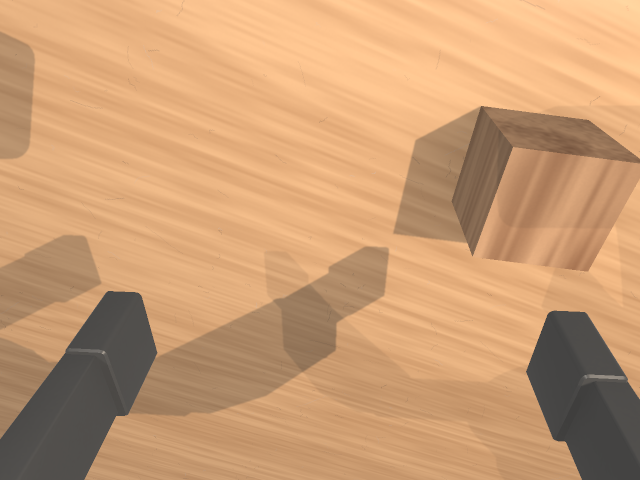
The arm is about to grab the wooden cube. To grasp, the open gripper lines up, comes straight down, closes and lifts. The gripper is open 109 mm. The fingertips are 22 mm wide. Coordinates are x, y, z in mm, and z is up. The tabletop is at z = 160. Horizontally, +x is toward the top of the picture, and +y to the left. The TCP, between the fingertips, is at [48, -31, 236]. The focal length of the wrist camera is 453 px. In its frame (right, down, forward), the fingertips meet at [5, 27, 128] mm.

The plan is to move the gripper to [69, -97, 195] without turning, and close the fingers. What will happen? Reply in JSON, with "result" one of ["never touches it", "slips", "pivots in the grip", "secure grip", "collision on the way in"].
{"result": "secure grip"}

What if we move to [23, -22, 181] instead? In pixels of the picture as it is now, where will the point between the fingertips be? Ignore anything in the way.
[319, 280]

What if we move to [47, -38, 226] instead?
[362, 313]
